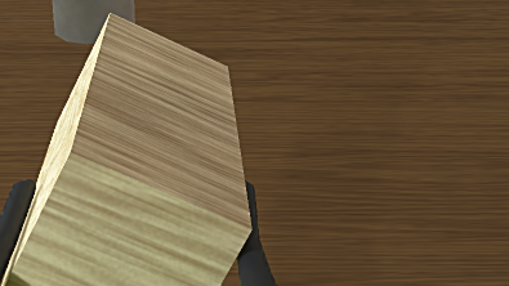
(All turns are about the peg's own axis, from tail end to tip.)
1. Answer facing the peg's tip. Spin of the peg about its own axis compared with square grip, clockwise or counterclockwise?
Counterclockwise

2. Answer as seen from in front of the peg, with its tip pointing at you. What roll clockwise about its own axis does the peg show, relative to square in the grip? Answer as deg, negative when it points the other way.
-26
